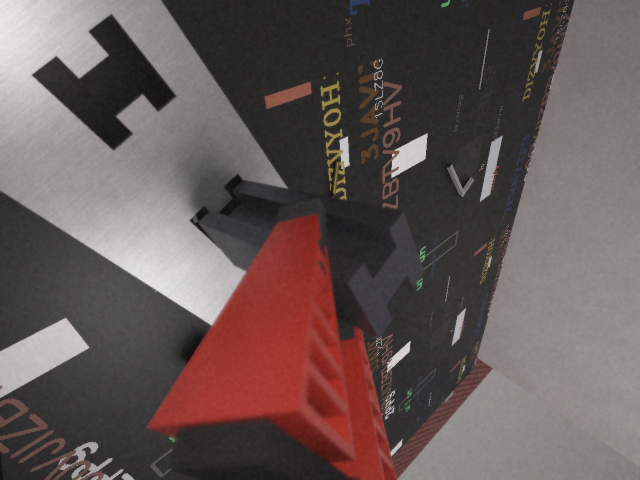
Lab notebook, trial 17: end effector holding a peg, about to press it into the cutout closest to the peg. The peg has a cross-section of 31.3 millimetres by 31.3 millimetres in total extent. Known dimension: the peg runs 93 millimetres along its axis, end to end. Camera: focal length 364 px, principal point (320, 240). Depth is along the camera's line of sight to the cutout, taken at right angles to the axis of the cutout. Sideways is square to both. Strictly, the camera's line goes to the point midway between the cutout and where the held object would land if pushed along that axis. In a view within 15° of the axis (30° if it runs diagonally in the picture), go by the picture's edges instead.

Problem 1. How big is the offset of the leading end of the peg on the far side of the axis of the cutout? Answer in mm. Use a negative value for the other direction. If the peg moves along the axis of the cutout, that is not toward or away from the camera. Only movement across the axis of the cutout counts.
+1

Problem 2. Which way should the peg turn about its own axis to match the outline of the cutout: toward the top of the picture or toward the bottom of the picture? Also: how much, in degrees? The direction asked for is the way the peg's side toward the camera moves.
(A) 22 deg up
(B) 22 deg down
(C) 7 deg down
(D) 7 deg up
C

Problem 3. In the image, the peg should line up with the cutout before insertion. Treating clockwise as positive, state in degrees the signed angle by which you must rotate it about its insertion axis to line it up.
-7°

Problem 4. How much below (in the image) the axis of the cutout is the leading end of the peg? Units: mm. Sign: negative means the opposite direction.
+1

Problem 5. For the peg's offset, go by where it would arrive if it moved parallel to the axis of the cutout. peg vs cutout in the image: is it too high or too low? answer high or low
low
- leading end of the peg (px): (238, 223)
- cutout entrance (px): (232, 216)
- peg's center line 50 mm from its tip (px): (304, 246)
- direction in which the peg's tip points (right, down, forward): [-0.69, -0.22, 0.69]
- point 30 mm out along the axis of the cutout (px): (264, 240)
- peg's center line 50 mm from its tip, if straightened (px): (298, 269)
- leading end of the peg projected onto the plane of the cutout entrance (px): (232, 218)
